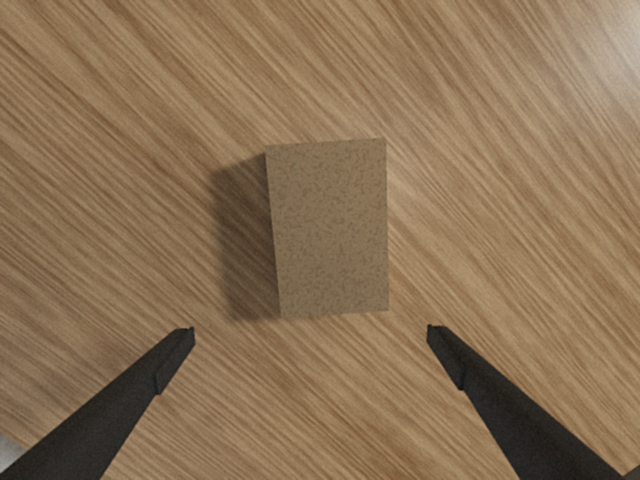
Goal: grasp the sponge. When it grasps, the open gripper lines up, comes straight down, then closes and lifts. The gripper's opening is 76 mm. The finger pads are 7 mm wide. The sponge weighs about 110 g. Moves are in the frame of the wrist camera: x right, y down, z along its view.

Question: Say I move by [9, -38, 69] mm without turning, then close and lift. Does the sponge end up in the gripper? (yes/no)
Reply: yes

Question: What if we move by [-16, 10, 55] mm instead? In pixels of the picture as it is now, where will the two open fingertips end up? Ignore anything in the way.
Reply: [206, 321] and [357, 319]
